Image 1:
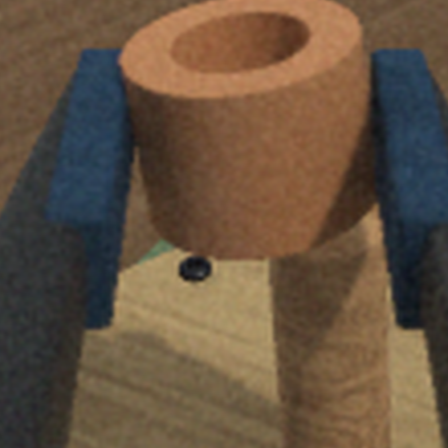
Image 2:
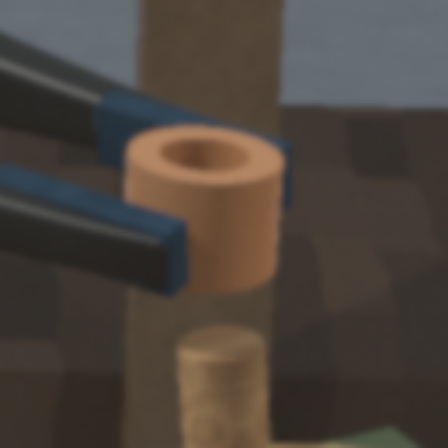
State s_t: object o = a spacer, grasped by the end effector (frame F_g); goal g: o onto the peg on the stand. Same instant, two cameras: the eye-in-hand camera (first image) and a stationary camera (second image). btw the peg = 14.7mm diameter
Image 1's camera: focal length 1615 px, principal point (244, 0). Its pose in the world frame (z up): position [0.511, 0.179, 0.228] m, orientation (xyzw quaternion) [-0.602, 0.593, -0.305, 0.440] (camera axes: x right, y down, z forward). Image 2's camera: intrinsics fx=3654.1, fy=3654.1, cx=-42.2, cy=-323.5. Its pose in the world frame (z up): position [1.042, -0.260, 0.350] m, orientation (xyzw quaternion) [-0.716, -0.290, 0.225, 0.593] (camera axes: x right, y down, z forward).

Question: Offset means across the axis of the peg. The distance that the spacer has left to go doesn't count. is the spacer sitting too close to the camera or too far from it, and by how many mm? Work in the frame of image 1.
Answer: too close to the camera, 8.4 mm
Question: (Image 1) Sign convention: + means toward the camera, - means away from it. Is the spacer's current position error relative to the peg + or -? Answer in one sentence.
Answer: The error is +.
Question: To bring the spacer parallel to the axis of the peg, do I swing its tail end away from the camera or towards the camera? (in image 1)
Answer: Towards
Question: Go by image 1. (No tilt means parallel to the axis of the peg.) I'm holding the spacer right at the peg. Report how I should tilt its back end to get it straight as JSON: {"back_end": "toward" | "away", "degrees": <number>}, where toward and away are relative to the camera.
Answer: {"back_end": "toward", "degrees": 6}
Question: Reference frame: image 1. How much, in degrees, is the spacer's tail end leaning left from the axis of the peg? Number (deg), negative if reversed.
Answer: 4
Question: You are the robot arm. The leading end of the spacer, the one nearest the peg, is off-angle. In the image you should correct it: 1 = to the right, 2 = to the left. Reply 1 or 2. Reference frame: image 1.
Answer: 2
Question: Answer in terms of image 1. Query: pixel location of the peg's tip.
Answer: (325, 224)
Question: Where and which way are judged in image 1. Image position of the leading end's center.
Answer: (264, 198)
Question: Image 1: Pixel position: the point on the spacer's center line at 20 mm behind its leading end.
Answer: (240, 41)
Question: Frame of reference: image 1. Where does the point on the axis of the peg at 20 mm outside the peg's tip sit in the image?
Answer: (318, 86)
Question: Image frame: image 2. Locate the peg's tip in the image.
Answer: (220, 343)
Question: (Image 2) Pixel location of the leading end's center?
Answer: (197, 263)
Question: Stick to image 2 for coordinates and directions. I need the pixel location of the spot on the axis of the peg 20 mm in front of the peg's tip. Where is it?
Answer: (213, 234)
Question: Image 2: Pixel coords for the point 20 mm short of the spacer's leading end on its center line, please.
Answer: (205, 154)
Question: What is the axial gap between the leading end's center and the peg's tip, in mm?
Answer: 10.4 mm
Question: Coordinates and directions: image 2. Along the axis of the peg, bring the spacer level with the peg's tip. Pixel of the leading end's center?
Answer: (201, 319)
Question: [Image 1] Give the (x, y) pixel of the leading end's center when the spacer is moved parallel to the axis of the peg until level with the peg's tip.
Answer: (269, 270)
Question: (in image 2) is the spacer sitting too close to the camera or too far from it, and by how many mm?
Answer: too far from the camera, 10.6 mm
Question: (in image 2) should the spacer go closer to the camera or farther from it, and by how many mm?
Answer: closer to the camera, 10.6 mm
